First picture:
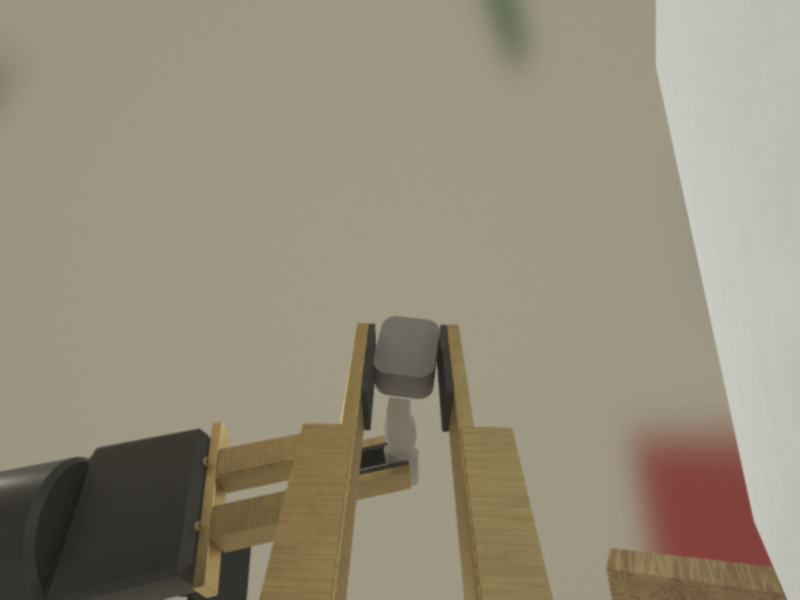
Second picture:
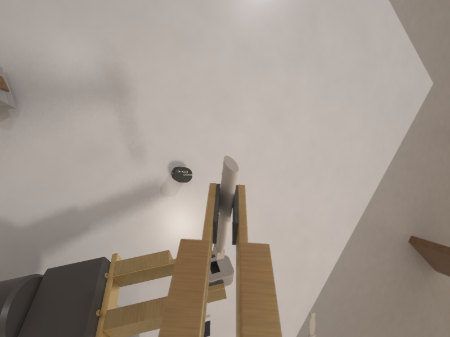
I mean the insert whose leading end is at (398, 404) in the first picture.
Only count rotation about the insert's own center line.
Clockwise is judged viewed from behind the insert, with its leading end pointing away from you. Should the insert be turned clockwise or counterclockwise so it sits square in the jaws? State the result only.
Clockwise
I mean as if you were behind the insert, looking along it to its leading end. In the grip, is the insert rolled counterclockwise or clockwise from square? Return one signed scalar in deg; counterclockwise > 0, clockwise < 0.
+20.9
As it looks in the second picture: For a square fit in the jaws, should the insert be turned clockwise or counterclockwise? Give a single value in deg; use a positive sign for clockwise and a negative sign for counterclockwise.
+20.9
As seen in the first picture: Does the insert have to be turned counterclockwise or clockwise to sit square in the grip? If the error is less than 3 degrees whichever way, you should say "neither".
Counterclockwise
